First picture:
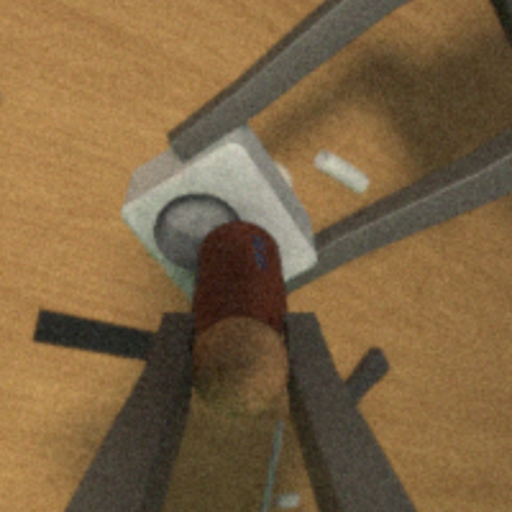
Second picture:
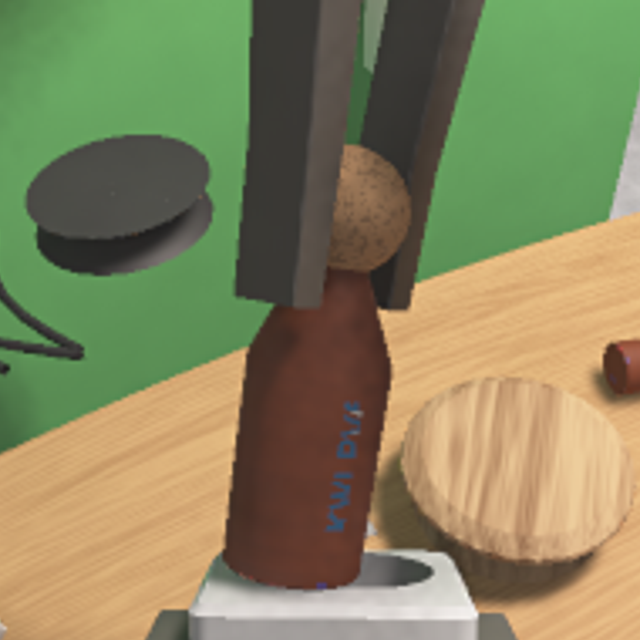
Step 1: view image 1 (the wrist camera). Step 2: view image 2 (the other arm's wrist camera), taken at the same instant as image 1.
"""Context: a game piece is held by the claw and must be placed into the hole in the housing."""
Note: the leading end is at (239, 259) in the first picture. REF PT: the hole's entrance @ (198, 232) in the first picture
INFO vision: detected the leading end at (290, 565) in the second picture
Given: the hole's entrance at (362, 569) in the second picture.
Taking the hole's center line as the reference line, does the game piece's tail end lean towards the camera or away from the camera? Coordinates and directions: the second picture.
towards
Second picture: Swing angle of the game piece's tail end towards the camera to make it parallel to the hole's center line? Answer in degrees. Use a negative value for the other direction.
-5
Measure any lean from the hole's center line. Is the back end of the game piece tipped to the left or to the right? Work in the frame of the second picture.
right
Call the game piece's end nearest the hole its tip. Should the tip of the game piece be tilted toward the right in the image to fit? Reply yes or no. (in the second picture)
yes
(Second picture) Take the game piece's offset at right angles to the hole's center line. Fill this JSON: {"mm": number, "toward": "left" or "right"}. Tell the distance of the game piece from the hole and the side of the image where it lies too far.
{"mm": 13.4, "toward": "left"}
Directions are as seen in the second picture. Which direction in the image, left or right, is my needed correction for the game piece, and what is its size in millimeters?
Right, 13.4 mm
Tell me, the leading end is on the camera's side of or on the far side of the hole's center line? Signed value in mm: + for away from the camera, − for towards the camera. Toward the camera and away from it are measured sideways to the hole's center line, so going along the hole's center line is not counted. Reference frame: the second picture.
-6.0
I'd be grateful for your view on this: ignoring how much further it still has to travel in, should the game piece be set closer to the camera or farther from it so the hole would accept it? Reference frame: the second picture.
farther
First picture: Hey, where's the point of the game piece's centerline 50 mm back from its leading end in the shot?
(239, 336)
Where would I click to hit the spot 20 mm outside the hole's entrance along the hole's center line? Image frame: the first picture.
(195, 267)
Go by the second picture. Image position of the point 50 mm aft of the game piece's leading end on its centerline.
(329, 293)
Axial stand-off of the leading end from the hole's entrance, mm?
2.0 mm
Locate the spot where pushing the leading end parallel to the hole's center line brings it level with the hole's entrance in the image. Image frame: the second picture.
(290, 576)
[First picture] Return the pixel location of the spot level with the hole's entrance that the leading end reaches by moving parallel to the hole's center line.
(239, 255)
